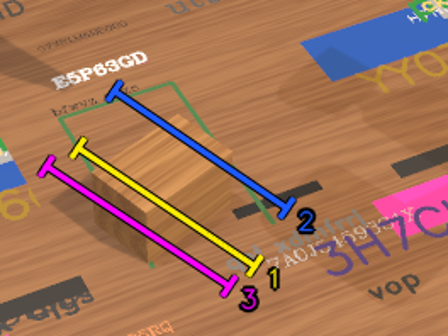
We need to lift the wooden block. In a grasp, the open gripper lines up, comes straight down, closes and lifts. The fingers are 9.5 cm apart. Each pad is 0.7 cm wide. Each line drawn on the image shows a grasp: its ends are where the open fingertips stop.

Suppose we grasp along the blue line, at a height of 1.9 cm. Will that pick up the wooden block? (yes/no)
yes
